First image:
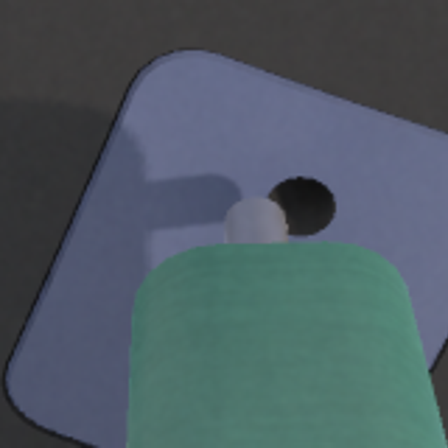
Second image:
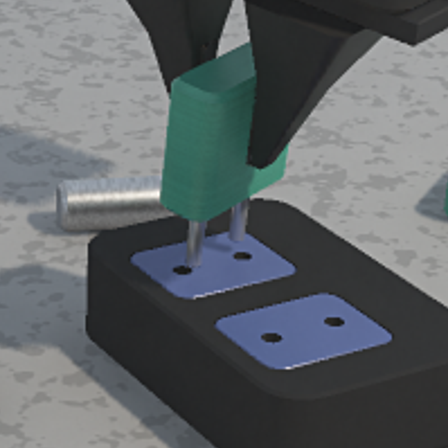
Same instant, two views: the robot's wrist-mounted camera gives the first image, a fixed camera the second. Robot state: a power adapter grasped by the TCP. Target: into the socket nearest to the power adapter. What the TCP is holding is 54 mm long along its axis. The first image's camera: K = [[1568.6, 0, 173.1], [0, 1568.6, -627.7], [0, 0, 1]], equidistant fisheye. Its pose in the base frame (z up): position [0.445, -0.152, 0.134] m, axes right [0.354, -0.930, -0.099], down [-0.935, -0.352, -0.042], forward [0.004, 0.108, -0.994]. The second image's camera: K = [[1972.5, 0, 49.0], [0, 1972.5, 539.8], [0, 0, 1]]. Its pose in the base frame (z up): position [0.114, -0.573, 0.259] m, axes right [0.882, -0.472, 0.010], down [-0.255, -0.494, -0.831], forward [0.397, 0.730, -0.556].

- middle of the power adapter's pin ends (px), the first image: (252, 323)
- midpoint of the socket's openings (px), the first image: (253, 303)
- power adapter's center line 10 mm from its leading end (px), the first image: (258, 400)
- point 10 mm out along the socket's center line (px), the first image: (245, 373)
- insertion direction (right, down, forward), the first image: [0.10, 0.04, 0.99]
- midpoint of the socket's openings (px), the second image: (212, 263)
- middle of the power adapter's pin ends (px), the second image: (214, 251)
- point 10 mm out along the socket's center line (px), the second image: (214, 228)
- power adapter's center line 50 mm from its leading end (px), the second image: (236, 79)
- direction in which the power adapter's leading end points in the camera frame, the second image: [-0.06, 0.77, 0.63]
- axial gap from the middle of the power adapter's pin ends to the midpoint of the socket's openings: 3.4 mm
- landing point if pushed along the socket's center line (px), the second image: (213, 263)
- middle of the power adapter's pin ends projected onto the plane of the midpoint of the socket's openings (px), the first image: (254, 300)
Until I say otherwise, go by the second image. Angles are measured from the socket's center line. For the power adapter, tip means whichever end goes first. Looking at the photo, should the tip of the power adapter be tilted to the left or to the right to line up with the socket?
To the right.
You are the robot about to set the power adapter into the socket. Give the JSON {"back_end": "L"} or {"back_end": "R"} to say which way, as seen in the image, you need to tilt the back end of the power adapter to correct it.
{"back_end": "L"}
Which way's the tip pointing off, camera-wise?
Away from the camera.
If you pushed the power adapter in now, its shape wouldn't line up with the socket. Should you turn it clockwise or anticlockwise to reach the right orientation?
Turn it clockwise.
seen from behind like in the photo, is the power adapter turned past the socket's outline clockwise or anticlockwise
anticlockwise
